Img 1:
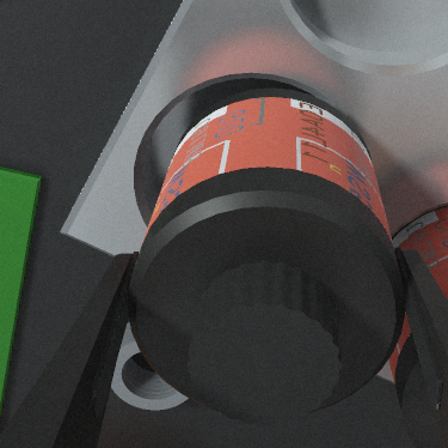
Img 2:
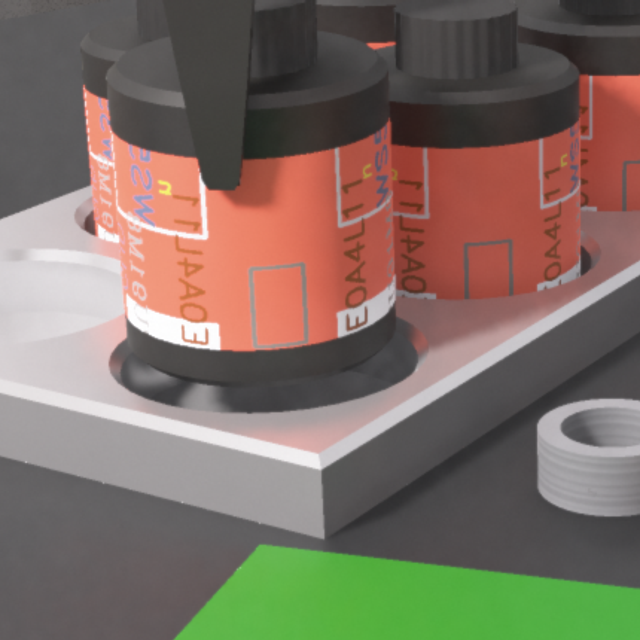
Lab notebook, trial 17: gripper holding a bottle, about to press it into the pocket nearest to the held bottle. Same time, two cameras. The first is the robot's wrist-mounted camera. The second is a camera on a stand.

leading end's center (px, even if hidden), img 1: (272, 180)
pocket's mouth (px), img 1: (252, 185)
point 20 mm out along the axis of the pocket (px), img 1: (251, 225)
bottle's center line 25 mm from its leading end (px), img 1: (270, 232)
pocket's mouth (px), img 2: (269, 352)
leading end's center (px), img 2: (263, 338)
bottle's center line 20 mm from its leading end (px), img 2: (257, 240)
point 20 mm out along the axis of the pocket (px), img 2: (264, 252)
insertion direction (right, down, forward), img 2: [0.00, 0.93, 0.36]
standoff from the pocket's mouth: 1 mm
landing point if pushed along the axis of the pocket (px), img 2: (263, 343)
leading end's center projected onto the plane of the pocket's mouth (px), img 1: (272, 178)
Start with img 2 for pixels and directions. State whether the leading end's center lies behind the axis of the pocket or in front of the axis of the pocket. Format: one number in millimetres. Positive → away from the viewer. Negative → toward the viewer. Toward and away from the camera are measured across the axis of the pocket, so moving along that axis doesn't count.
5
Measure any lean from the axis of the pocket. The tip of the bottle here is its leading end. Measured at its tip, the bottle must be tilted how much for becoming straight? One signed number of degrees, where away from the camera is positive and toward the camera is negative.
-2°
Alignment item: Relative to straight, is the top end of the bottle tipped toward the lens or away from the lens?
The top end is tipped 2° toward the lens.
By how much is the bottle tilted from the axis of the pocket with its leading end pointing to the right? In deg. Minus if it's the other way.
0
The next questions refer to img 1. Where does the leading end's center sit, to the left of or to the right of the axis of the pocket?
right
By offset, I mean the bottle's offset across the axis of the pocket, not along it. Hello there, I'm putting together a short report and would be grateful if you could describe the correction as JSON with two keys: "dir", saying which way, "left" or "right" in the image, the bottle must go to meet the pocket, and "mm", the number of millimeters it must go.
{"dir": "left", "mm": 5}
